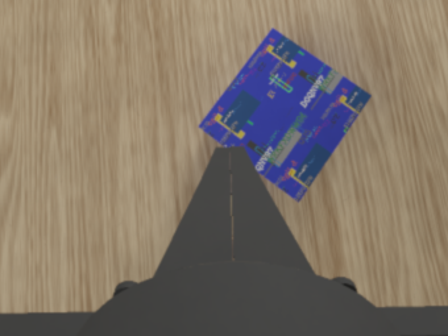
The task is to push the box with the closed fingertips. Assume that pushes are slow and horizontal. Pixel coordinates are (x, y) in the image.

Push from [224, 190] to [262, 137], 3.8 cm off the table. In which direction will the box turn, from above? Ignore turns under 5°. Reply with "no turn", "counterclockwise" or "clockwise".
no turn
